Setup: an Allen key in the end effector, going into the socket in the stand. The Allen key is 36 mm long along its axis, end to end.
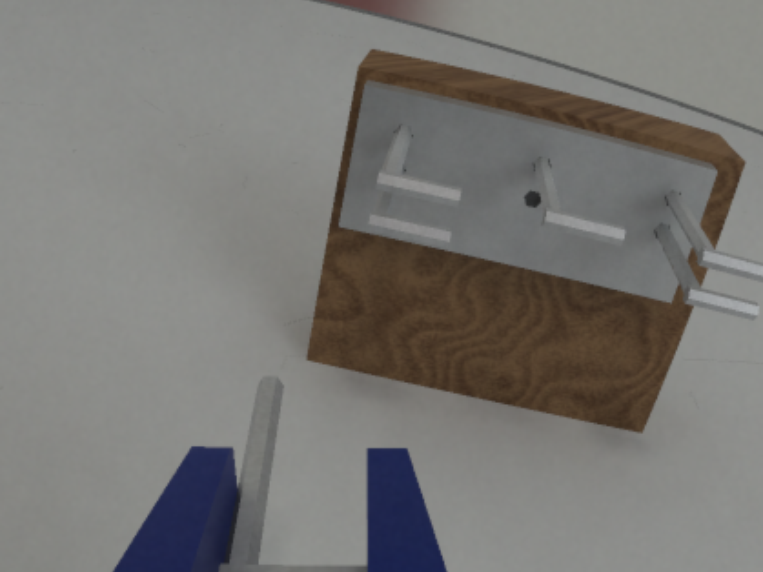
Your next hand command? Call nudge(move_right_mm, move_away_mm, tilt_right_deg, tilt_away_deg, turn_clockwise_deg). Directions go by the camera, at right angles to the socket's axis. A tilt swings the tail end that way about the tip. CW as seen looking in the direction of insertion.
nudge(36.1, -3.9, -7, 0, 10)

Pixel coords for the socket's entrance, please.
(532, 199)

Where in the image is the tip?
(271, 384)

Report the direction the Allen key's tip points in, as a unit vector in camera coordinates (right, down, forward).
[0.00, -0.47, 0.88]

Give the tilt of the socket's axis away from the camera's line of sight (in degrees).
19.6

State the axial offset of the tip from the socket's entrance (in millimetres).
73

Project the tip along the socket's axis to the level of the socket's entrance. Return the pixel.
(353, 192)

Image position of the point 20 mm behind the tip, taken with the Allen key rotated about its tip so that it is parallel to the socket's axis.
(229, 483)

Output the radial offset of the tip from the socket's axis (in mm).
36

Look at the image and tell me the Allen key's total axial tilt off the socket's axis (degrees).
7.5
